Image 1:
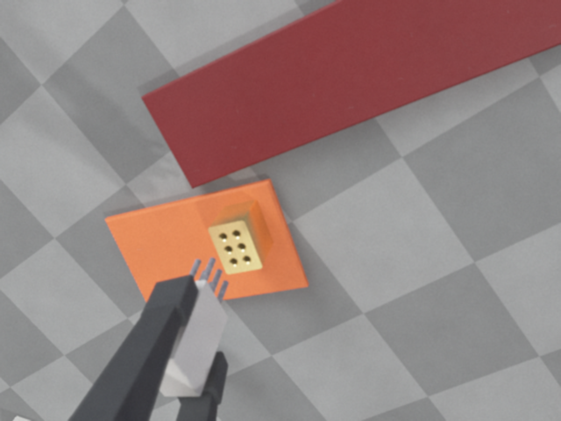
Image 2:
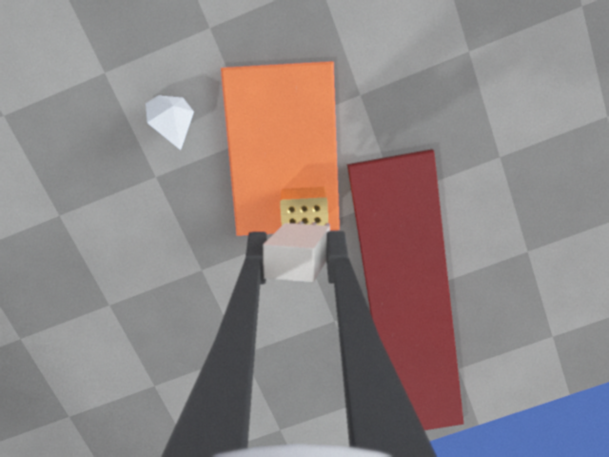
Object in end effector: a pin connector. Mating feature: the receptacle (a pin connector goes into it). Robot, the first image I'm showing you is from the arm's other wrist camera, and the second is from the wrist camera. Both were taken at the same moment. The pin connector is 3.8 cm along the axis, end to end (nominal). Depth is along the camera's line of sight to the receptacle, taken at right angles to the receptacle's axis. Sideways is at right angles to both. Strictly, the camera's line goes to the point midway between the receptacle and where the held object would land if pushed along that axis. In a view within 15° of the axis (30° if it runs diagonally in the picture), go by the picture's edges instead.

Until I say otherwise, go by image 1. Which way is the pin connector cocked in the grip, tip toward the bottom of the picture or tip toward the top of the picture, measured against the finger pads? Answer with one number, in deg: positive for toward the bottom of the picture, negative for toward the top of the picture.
-14
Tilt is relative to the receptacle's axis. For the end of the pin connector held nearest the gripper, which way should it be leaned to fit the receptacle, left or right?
left
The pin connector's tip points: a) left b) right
a
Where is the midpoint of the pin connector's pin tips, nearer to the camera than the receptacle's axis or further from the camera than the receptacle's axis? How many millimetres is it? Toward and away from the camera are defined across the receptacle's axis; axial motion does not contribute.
nearer, 2.1 mm
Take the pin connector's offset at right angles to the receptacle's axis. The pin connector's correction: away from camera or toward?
Away from the camera.
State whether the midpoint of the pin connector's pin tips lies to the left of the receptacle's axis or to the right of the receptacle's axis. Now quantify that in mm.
left, 2.3 mm
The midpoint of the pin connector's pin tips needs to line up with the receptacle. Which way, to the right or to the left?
right
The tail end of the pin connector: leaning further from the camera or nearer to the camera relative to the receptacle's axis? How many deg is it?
further, 12°
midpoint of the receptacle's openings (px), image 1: (235, 248)
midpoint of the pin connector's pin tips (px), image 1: (212, 271)
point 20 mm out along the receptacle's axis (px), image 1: (215, 280)
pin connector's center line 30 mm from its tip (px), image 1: (179, 352)
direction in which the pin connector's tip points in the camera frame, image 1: [0.21, -0.65, 0.74]
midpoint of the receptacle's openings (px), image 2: (304, 215)
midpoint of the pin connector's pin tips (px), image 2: (313, 231)
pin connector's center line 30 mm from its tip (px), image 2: (294, 255)
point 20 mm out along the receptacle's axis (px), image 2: (305, 231)
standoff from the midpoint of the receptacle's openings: 20.0 mm
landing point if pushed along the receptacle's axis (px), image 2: (312, 214)
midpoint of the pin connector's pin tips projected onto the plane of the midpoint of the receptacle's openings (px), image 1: (231, 240)
